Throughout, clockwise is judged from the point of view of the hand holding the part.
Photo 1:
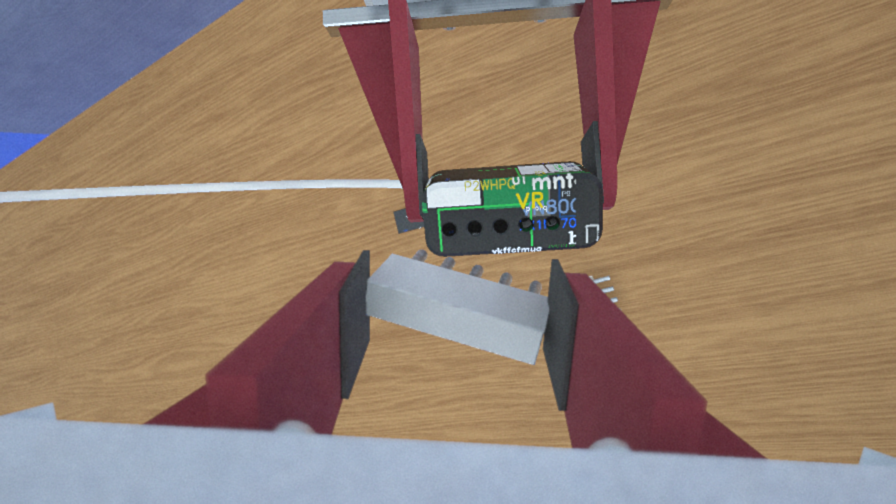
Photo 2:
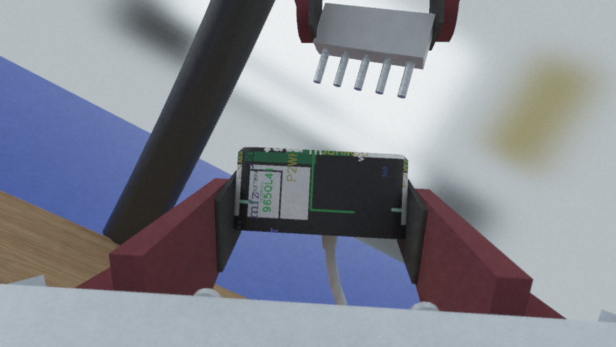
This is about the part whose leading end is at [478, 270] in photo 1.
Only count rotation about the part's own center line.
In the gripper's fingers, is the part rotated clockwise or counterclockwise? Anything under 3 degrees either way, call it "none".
clockwise
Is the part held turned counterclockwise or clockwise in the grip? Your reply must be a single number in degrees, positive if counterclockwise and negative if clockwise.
-8
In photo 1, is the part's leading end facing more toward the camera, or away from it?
away
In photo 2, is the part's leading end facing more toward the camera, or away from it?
toward
